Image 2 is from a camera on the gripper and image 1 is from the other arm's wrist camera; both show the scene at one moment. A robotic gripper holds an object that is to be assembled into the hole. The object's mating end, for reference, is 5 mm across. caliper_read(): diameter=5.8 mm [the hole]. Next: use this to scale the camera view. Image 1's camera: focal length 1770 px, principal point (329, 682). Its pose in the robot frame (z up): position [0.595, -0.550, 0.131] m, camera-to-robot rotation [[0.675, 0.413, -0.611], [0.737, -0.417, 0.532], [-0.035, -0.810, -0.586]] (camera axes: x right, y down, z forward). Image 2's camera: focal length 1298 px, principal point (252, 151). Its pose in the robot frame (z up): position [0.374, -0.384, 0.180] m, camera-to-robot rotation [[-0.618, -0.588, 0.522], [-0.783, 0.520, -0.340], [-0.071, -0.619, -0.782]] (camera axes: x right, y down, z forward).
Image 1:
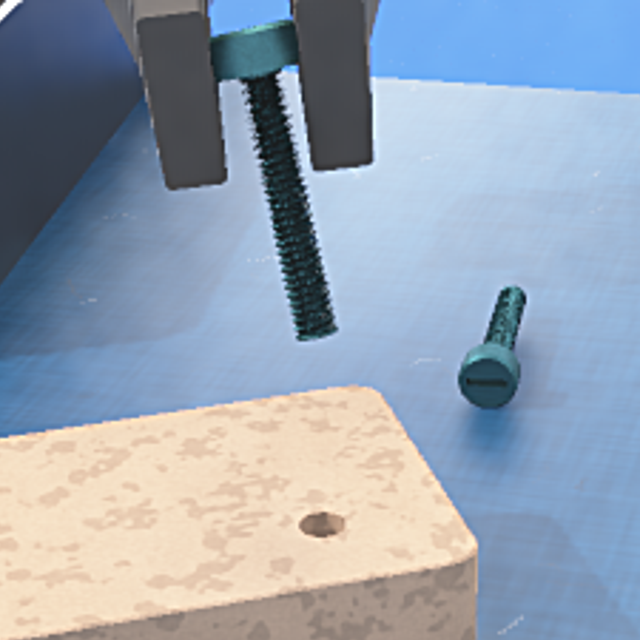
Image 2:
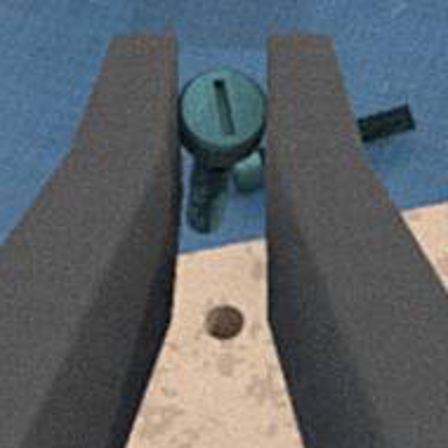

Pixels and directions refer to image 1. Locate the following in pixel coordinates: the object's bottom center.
(317, 335)

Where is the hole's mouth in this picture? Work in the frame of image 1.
(322, 524)

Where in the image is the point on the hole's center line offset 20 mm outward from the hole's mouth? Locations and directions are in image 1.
(315, 371)

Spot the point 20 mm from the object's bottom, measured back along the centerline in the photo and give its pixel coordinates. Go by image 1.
(276, 152)

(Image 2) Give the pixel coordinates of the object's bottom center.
(204, 217)

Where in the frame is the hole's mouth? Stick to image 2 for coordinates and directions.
(224, 322)

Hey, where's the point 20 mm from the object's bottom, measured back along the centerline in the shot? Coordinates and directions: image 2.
(215, 155)

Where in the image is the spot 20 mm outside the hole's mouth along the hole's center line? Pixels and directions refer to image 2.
(210, 242)

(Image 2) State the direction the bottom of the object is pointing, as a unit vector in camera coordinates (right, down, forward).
[-0.09, 0.39, 0.91]

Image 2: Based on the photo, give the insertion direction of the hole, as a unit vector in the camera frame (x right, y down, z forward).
[0.07, 0.62, 0.78]

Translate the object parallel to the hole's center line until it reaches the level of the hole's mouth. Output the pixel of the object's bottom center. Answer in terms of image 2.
(221, 319)

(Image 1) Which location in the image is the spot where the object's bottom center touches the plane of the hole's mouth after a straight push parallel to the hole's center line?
(325, 526)

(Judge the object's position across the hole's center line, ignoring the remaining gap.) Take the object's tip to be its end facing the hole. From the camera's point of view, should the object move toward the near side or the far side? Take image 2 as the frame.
Toward the near side.

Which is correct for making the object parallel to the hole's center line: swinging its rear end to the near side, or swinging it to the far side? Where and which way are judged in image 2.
far side

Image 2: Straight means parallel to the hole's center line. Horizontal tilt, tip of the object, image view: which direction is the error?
Left

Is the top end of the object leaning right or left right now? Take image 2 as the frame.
Right

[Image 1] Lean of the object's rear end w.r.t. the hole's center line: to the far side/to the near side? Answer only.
far side
